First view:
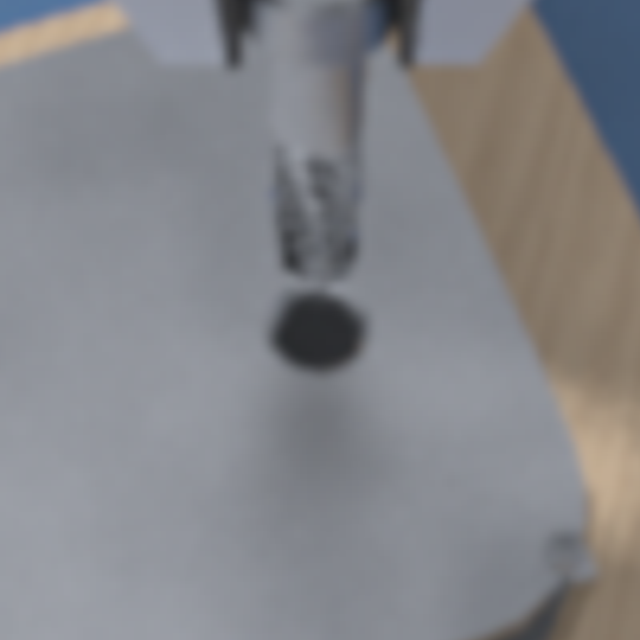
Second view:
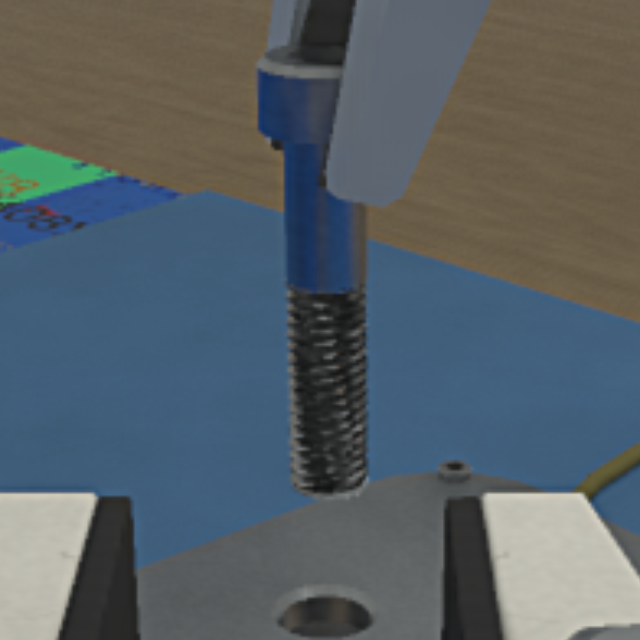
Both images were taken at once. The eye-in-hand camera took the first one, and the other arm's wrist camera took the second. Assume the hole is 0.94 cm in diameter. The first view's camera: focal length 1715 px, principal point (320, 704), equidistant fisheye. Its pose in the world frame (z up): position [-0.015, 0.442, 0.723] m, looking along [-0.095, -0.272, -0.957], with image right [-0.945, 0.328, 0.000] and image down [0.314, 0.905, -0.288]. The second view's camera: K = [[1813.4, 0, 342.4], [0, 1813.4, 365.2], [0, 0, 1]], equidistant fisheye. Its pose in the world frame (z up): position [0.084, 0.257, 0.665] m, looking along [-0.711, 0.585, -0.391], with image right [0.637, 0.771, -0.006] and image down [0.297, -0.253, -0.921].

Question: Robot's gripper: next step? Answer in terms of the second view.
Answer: It's lined up and straight, so slide it straight in.
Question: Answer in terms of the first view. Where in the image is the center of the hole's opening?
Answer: (318, 325)
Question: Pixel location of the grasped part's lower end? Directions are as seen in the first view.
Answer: (316, 253)
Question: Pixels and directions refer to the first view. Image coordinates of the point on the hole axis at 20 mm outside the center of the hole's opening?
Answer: (318, 221)
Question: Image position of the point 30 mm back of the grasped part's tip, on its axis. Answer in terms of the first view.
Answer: (318, 60)
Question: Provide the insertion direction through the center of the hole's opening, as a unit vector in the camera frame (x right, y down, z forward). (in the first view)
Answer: [0.00, 0.29, 0.96]
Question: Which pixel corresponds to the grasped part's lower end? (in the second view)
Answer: (329, 483)
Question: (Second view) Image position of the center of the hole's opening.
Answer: (325, 610)
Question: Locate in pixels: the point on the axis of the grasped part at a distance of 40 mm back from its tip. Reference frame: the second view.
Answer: (324, 93)
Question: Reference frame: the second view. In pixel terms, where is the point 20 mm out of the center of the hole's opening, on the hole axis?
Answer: (323, 437)
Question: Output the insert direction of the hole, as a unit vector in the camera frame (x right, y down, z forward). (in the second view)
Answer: [0.01, 0.92, 0.39]
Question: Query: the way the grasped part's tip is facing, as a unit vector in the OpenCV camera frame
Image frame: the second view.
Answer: [0.01, 0.92, 0.38]
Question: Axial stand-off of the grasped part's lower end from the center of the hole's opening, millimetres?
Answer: 14.9 mm
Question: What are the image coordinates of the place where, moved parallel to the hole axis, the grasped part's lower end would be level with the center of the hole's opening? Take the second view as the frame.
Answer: (330, 611)
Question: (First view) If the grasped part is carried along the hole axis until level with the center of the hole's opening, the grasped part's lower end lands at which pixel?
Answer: (316, 329)
